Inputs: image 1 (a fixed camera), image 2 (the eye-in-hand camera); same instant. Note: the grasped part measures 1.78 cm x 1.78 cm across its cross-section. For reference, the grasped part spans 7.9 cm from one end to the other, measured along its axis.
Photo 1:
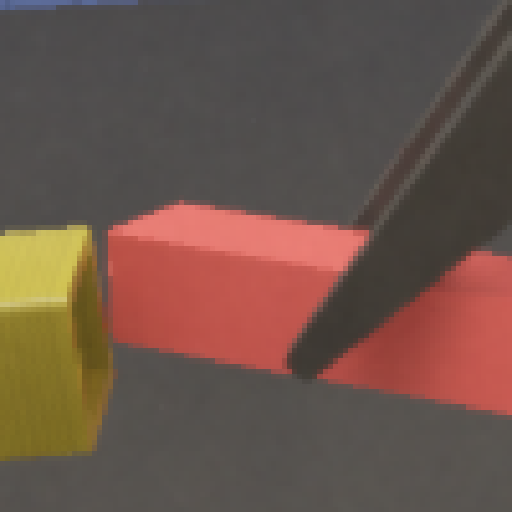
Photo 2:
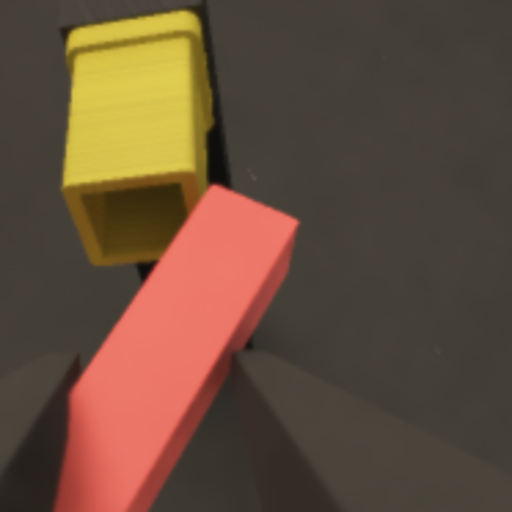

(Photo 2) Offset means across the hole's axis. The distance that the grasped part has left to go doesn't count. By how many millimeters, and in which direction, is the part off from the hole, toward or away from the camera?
3 mm toward the camera
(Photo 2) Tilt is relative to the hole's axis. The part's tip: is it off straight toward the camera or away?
Toward, by 4°.
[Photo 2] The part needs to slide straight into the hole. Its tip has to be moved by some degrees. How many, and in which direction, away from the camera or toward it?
4 degrees, away from the camera.
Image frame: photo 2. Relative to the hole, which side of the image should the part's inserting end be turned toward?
Left
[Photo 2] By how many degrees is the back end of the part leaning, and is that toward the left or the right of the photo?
30°, toward the left.
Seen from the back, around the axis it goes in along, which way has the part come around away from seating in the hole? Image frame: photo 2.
Clockwise
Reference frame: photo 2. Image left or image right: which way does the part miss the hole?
Image right
